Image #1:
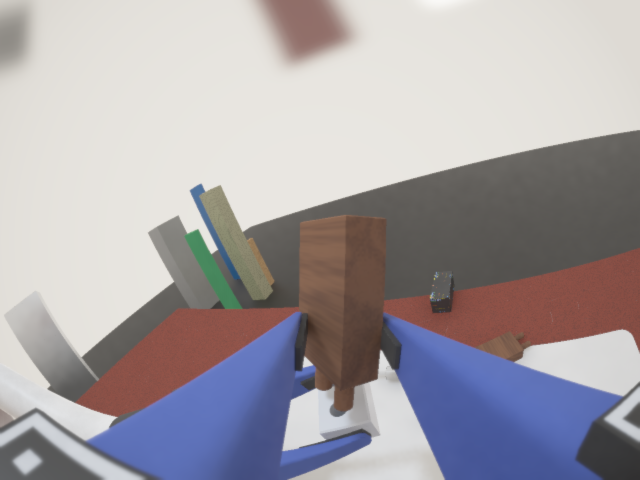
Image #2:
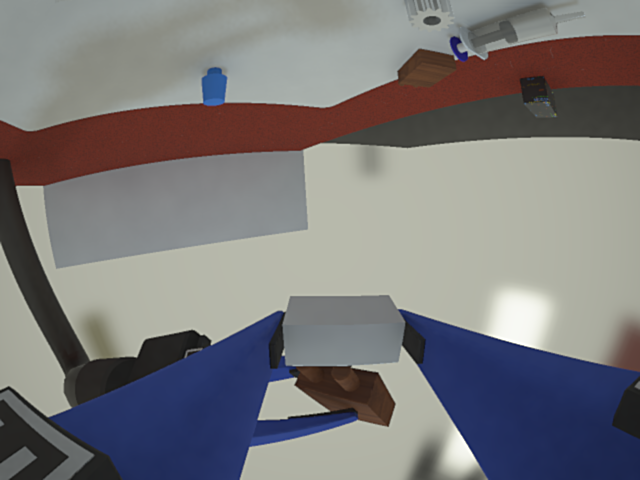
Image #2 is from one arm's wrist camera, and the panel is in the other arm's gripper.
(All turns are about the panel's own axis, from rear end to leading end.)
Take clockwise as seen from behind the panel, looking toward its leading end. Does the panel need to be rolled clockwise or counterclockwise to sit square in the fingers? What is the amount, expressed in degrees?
Clockwise, 26°
